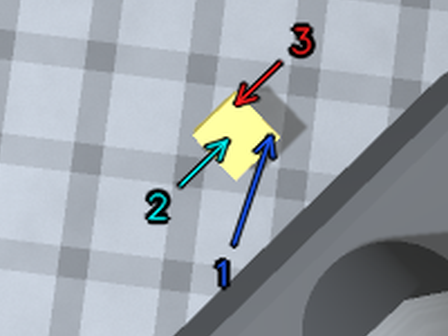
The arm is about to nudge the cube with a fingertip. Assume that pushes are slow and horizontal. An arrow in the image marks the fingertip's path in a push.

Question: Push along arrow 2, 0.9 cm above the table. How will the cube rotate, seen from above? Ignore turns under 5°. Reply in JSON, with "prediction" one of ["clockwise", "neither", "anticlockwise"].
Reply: {"prediction": "neither"}
